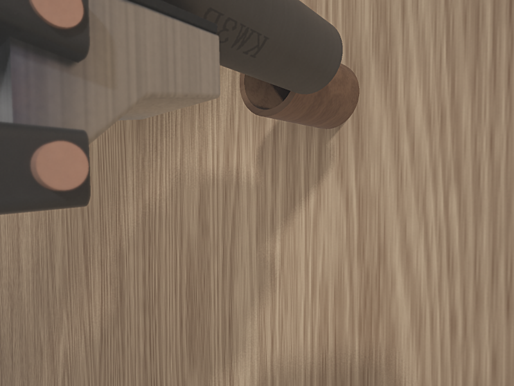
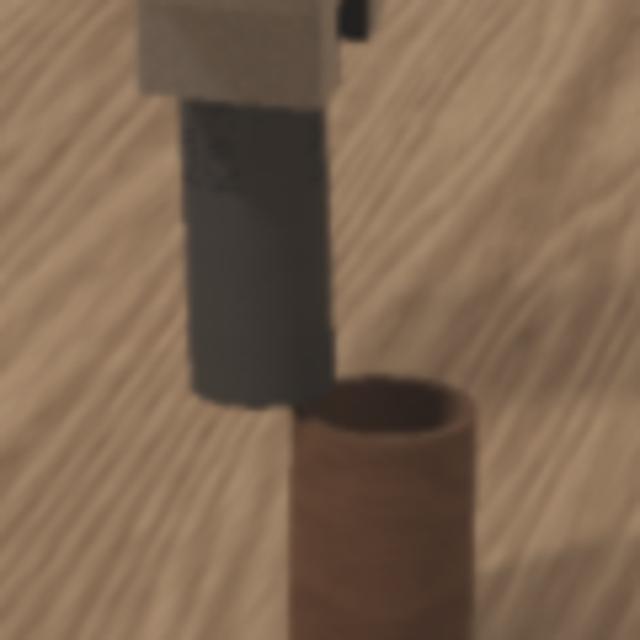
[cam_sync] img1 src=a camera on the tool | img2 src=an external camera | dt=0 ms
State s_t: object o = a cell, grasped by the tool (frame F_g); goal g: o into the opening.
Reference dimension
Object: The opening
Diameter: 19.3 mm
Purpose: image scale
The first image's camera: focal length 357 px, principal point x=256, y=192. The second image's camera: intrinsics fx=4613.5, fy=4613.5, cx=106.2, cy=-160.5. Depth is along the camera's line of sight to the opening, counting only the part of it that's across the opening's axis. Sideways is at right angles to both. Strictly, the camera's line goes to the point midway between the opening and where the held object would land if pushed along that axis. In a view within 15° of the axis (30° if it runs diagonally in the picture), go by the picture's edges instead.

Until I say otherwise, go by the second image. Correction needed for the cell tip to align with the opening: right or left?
Right
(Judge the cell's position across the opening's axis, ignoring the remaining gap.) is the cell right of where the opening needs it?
no
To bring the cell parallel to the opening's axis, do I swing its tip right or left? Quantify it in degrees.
3 degrees left
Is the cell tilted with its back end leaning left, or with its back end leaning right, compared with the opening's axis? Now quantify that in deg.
3 degrees left
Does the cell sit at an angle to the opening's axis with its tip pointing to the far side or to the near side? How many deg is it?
0 degrees
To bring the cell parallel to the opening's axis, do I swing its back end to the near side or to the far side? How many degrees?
0 degrees
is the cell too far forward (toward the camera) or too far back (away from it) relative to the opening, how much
too far back, 2.3 mm
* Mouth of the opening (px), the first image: x=268, y=75
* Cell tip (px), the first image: x=310, y=58
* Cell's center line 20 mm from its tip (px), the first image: x=262, y=33
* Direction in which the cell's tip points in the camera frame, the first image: [0.62, -0.02, 0.78]
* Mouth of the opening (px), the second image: x=384, y=407
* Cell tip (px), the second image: x=262, y=385
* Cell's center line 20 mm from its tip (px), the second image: x=257, y=232
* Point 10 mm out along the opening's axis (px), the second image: x=385, y=330
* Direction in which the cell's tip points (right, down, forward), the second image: [0.04, 0.97, 0.23]
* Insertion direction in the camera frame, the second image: [0.00, 0.97, 0.24]
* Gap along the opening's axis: 1.6 mm
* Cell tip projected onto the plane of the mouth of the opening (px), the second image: x=262, y=398
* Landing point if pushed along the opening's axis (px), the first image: x=313, y=59
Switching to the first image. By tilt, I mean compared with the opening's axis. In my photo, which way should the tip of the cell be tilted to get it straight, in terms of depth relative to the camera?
Toward the camera
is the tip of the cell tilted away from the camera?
yes
